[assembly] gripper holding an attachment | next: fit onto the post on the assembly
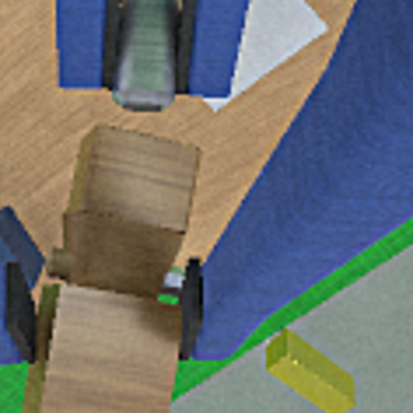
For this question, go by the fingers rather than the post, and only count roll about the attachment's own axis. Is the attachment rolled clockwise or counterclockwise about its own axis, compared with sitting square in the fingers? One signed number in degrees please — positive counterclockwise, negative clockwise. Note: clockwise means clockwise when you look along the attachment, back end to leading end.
-14
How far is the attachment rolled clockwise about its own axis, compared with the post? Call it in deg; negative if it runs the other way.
16
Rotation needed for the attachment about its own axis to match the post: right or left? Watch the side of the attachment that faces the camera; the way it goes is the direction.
left
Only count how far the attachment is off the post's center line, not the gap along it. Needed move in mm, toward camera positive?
4.1 mm
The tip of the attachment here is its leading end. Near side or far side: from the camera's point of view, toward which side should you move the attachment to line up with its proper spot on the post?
Near side
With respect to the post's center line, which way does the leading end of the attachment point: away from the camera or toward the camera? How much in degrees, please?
toward, 8°
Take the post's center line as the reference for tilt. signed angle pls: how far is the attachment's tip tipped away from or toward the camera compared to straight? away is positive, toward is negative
-8°
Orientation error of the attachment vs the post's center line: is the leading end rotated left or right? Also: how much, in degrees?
right, 7°
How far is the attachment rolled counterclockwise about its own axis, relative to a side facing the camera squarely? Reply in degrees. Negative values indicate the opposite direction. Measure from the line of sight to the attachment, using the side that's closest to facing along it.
-13
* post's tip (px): x=142, y=107
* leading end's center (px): x=140, y=143
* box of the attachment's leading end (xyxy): [79, 122, 204, 162]
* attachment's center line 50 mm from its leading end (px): x=93, y=398
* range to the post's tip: 15.5 cm
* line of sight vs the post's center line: 65°
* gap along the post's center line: 5.8 mm
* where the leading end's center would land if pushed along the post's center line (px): x=142, y=116
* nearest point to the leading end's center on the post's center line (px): x=140, y=135
